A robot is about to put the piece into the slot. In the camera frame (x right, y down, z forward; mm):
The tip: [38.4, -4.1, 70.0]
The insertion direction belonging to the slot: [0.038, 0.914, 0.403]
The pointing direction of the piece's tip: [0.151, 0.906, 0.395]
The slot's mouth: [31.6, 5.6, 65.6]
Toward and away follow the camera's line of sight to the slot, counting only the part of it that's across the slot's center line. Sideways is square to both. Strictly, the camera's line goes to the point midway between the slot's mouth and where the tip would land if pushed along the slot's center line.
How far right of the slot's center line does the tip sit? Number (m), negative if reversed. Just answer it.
0.002
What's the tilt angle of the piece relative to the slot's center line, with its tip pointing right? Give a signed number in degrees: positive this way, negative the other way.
6
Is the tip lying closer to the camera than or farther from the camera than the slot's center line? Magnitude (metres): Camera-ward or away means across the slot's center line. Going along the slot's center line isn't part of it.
farther, 0.010 m
